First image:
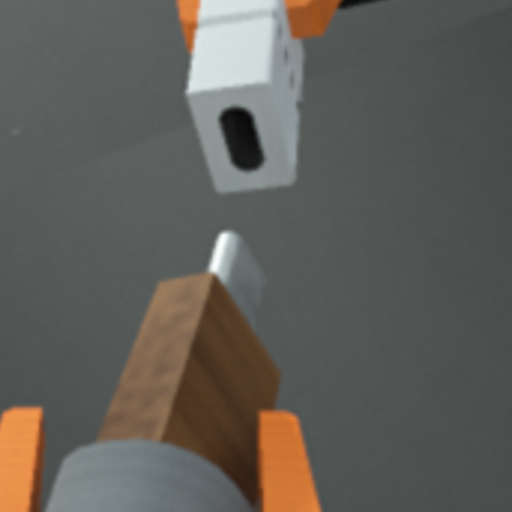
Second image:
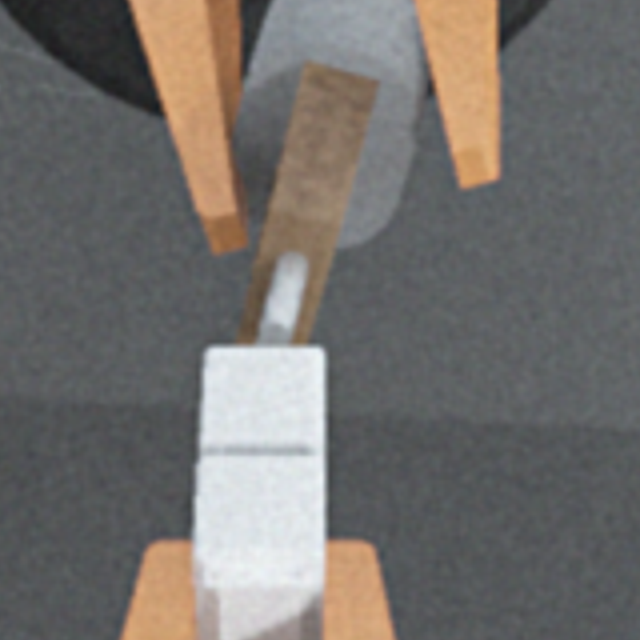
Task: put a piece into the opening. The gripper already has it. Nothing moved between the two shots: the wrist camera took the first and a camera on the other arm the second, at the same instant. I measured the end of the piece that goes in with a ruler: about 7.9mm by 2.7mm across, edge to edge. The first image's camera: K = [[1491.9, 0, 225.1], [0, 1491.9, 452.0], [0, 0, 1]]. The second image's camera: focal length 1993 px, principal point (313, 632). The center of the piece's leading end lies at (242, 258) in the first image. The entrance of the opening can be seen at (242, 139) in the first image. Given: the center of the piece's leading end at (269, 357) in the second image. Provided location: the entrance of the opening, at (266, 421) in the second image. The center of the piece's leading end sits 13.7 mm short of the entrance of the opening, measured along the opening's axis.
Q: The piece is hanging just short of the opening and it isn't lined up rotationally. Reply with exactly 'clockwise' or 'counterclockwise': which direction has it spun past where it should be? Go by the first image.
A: counterclockwise

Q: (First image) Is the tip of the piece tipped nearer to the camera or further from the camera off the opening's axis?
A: nearer

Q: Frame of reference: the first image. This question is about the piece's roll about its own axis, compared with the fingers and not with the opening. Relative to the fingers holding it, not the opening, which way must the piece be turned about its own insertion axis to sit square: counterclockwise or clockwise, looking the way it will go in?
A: Clockwise

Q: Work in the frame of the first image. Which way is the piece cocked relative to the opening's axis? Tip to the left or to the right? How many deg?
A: right, 7.5 deg

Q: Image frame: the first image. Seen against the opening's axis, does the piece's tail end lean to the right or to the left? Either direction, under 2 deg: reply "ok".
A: left

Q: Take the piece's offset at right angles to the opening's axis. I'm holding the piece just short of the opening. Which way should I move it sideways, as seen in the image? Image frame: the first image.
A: Left.

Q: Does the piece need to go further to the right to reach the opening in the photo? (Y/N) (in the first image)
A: N

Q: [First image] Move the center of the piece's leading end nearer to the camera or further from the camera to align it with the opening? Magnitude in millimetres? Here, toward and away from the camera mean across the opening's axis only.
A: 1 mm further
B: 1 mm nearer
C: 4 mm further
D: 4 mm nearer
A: D
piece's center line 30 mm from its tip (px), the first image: (175, 491)
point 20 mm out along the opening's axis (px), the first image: (227, 272)
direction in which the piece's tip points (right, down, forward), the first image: [0.21, -0.79, 0.58]
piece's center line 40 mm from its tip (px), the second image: (330, 110)
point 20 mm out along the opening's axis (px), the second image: (270, 271)
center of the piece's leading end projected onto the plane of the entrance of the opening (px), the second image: (266, 463)
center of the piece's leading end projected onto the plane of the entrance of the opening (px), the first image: (251, 169)
